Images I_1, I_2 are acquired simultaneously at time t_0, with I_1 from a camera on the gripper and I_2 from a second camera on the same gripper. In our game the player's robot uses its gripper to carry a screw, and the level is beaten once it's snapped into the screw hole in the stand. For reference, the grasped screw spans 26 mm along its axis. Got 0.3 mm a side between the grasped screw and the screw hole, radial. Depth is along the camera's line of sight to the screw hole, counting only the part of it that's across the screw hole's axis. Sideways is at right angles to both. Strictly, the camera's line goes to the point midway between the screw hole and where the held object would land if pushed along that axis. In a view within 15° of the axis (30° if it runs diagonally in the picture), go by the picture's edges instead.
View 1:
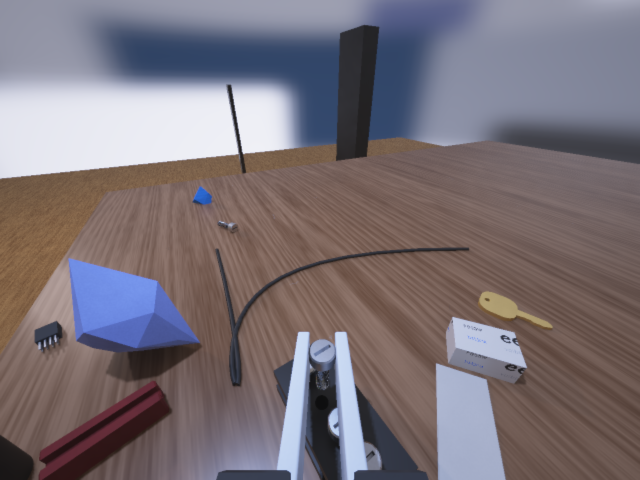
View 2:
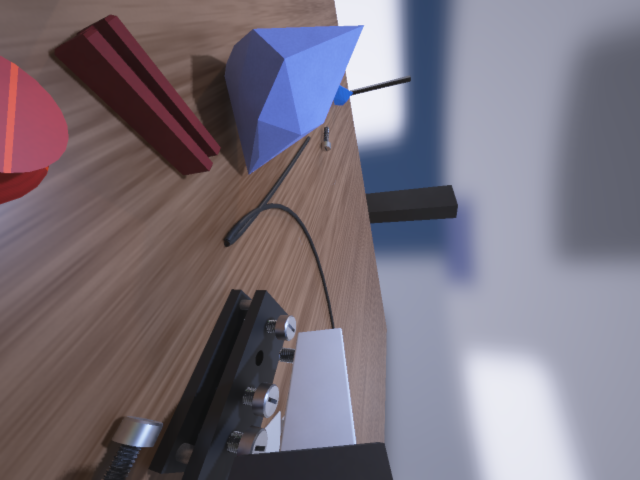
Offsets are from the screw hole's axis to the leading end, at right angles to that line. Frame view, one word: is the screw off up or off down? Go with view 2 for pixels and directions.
up

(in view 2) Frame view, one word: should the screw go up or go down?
down

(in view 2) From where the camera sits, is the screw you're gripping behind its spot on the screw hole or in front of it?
Behind

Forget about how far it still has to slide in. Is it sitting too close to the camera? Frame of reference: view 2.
No

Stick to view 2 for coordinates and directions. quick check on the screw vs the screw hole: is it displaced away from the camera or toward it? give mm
away from the camera, 3 mm
